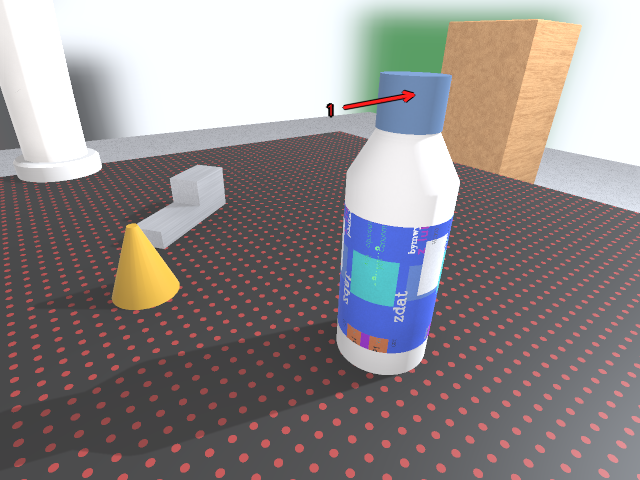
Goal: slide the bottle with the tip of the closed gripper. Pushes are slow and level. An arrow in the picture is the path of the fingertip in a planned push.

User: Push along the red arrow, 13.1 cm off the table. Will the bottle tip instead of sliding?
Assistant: Yes.

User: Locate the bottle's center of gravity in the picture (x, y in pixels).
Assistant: [392, 249]
